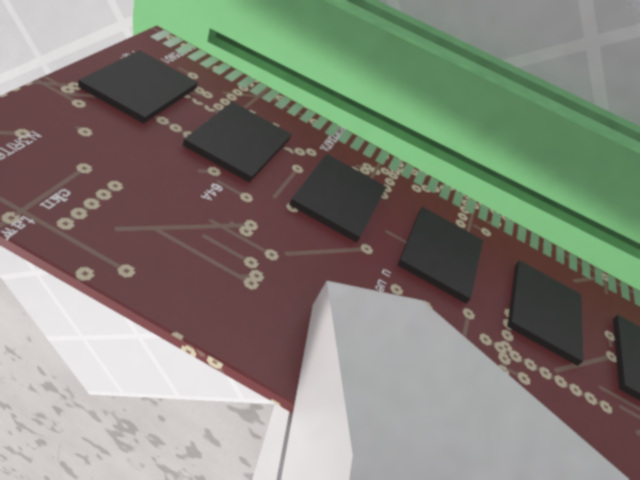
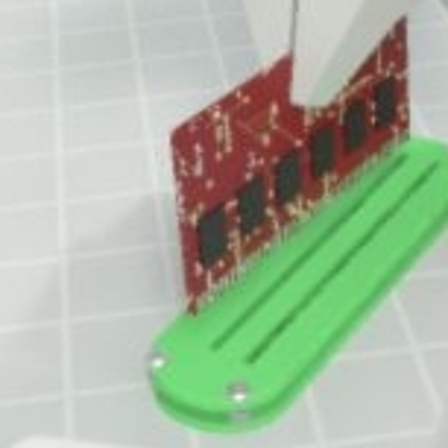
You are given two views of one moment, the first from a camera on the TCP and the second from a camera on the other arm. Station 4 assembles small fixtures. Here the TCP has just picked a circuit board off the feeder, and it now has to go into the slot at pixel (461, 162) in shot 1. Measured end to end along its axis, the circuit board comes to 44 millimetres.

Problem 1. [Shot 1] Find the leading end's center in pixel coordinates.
[427, 178]
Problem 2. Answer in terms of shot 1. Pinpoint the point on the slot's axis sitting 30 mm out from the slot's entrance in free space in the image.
[412, 279]
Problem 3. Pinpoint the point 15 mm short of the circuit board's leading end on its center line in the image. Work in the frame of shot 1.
[403, 234]
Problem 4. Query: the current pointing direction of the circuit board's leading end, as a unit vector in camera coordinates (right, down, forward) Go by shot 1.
[0.34, -0.55, 0.77]
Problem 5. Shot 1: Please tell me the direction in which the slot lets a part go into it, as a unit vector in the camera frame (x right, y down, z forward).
[0.37, -0.55, 0.75]
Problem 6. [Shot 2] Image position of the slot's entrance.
[319, 242]
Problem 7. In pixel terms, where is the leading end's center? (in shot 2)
[309, 218]
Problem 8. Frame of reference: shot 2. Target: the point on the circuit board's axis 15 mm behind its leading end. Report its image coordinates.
[306, 163]
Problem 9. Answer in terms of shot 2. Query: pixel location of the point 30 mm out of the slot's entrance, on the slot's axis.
[313, 134]
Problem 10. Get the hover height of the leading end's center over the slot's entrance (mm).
8.9
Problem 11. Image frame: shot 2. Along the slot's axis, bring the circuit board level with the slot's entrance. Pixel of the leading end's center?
[311, 249]
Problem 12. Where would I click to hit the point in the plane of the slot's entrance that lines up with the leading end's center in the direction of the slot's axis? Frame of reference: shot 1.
[440, 151]
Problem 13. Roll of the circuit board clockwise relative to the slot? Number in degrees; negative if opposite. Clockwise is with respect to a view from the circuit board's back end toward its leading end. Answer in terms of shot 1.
3
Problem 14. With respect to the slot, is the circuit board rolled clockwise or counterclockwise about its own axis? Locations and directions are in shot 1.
Clockwise
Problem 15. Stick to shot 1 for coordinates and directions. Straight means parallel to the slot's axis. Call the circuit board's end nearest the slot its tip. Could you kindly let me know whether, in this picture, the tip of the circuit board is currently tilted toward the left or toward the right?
The tip is tilted toward the left.
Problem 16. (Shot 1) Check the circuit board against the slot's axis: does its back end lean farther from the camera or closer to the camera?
Closer
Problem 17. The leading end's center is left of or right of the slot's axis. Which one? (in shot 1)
Left
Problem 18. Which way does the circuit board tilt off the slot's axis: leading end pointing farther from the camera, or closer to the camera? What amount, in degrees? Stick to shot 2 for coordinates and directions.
2 deg closer
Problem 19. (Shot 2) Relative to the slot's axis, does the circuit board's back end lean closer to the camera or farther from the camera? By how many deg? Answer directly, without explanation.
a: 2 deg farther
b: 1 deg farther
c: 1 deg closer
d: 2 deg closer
a
